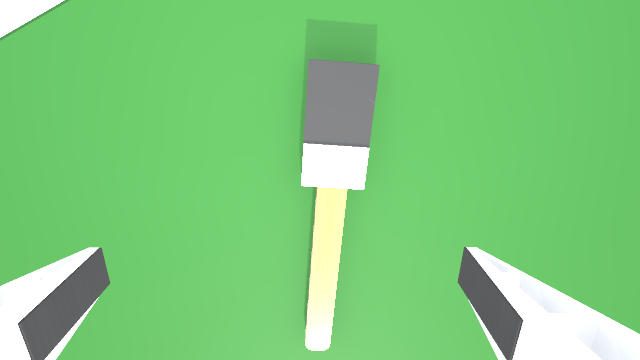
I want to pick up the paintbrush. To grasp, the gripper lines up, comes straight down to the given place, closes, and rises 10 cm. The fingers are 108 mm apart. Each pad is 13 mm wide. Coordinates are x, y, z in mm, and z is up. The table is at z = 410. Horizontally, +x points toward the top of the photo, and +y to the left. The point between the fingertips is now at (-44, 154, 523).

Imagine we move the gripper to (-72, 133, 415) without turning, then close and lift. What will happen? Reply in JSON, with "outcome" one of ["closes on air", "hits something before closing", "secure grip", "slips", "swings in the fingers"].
{"outcome": "secure grip"}
